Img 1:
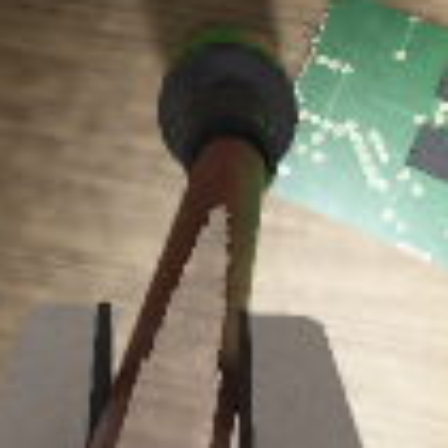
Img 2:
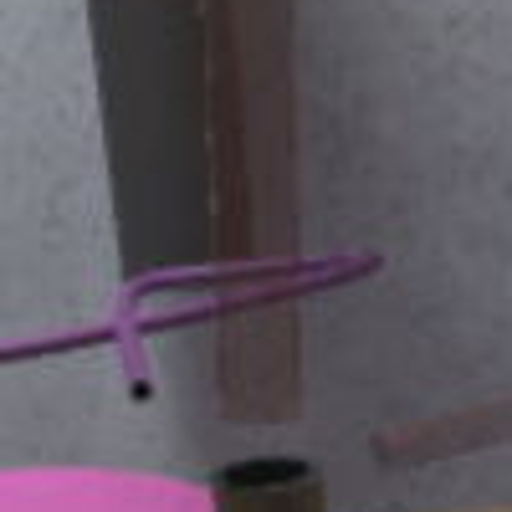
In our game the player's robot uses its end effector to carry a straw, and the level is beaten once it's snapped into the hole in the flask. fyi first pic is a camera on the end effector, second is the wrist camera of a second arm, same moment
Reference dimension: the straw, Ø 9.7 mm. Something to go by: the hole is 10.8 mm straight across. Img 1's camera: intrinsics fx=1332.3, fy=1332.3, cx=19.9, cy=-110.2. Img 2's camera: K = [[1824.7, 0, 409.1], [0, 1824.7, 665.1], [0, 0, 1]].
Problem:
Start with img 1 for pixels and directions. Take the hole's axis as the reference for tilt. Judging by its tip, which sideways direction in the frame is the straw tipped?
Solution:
Right

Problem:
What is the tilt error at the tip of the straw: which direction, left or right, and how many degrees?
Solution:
Right, 4°
